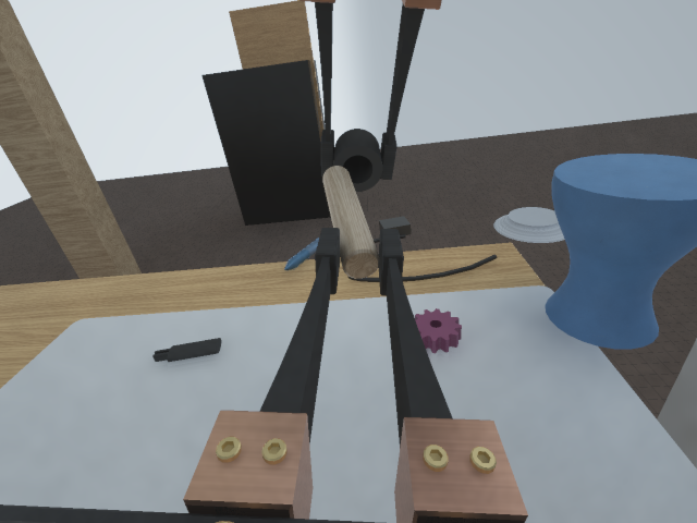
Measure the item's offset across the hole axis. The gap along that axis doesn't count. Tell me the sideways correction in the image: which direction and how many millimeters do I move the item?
Right, 13.6 mm
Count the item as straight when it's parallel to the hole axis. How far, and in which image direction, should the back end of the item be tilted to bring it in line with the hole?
9° to the left
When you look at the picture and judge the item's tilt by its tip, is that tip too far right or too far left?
The tip is too far left.
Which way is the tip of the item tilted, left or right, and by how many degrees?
Left, 9 degrees
